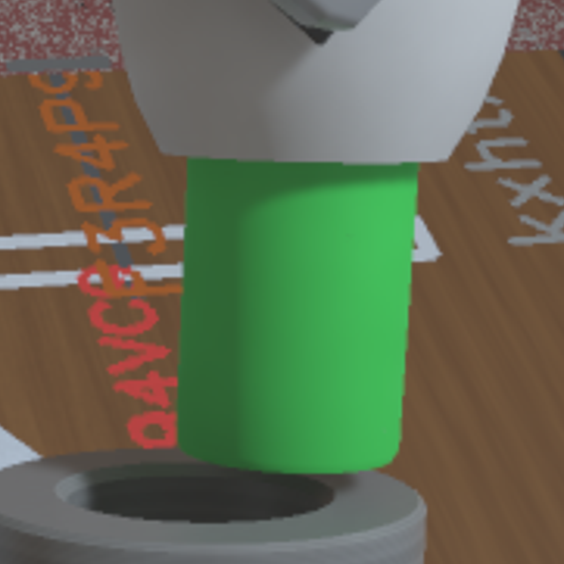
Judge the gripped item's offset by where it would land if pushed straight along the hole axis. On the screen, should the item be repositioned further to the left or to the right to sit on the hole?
It should be repositioned further to the left.

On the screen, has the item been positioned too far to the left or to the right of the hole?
It has been positioned too far to the right.

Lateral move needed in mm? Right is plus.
-5 mm

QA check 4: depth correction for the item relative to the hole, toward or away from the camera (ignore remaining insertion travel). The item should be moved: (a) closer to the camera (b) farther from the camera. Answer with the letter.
a
